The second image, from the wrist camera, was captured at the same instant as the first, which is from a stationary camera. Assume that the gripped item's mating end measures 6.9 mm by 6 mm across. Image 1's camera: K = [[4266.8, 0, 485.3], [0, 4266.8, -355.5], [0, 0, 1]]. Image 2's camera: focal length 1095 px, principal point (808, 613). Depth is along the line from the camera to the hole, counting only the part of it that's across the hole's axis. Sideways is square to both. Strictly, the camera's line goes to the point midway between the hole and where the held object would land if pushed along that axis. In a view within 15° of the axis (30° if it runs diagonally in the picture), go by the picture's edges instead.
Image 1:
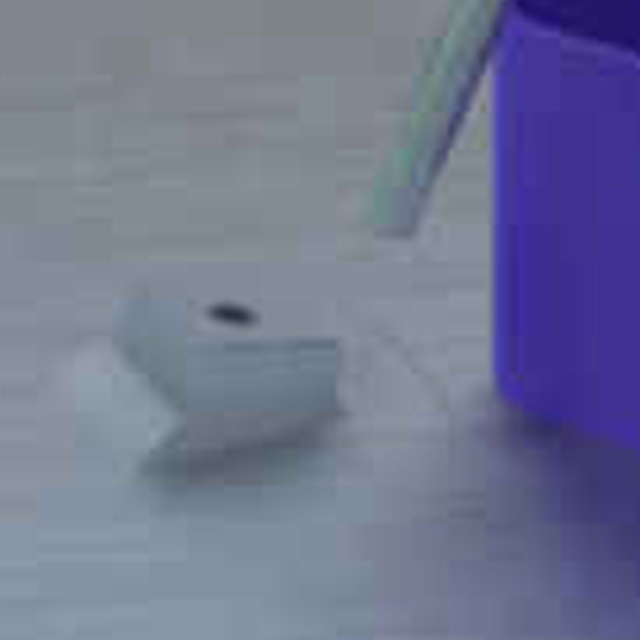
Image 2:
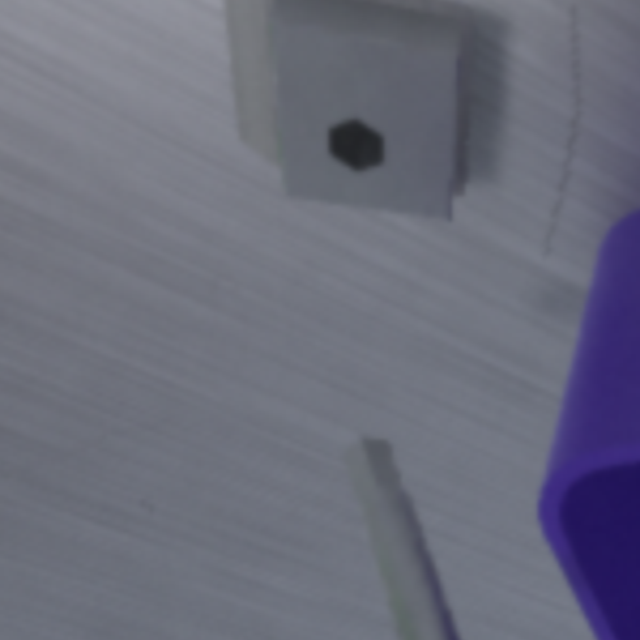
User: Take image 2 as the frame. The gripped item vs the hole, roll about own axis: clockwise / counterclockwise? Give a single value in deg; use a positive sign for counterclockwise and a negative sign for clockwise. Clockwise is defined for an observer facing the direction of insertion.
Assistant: 16
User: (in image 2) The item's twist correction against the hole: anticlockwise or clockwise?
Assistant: The twist correction is clockwise.
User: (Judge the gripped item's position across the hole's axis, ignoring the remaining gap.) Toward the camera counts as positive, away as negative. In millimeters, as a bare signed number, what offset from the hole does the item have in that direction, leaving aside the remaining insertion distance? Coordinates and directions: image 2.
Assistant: -30.0
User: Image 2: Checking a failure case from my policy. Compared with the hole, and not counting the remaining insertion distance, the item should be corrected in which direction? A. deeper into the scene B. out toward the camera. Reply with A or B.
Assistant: B
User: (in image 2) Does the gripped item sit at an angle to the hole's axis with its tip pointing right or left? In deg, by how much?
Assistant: 15° left
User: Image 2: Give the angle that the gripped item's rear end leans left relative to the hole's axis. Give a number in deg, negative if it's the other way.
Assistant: -15
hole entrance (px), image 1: (233, 314)
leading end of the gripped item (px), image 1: (384, 231)
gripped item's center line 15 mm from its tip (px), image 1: (431, 120)
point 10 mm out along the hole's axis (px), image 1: (246, 243)
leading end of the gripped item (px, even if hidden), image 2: (368, 453)
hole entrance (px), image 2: (356, 145)
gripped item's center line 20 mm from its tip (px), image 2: (403, 560)
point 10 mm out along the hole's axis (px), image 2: (351, 188)
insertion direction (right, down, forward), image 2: [-0.19, -0.78, 0.60]
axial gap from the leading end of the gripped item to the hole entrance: 24.6 mm
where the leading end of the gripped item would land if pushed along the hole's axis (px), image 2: (377, 338)
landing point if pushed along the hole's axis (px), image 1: (350, 415)
